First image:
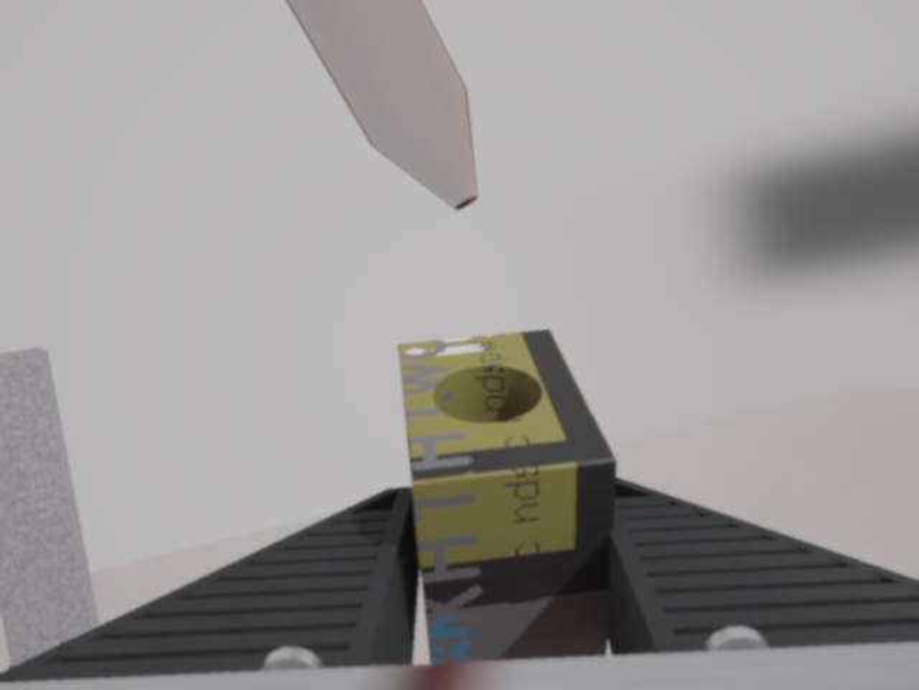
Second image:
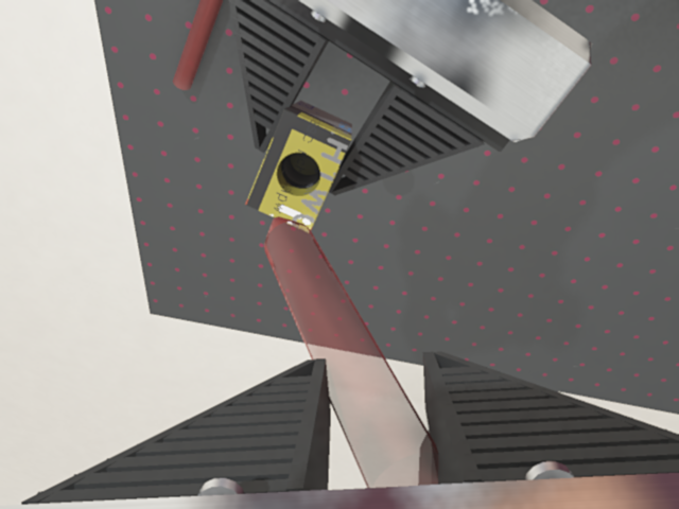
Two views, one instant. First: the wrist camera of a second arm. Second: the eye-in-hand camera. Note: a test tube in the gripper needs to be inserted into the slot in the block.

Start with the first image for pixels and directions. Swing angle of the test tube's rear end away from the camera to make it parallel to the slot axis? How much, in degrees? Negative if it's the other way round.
-3
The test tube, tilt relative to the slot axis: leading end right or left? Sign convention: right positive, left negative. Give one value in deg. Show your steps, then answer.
Leading end at (466, 203)
20 mm back along its center line: (383, 53)
If it were straight, that would be at (457, 31)
The difference has a component of 76.1 px left
At about 8.72 px/mm, that's 76.1 / 8.72 = 8.7 mm
Its rear end leans asin(8.7 / 20) = 26° that way, so its leading end points right
Answer: 26
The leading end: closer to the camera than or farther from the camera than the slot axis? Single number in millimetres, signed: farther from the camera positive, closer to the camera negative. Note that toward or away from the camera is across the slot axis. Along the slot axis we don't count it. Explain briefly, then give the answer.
Leading end at (466, 203), slot at (487, 392)
Gap along the axis ≈ 21.6 mm
Pushed straight in, it lands at (473, 354)
Its miss has a component of 38.8 px farther from the camera
Scale that way ≈ 3.76 px/mm
Offset = 38.8 / 3.76 = 10.3 mm
Answer: 10.3
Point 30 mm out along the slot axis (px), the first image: (477, 155)
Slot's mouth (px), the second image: (298, 174)
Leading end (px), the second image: (278, 221)
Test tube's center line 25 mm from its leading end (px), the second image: (302, 270)
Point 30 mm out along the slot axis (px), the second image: (287, 194)
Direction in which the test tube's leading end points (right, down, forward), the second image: [-0.33, -0.53, 0.78]
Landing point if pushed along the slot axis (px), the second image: (286, 204)
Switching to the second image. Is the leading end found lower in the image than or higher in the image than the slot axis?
Lower
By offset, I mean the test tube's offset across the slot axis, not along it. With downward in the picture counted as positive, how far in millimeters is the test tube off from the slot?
+9.6 mm
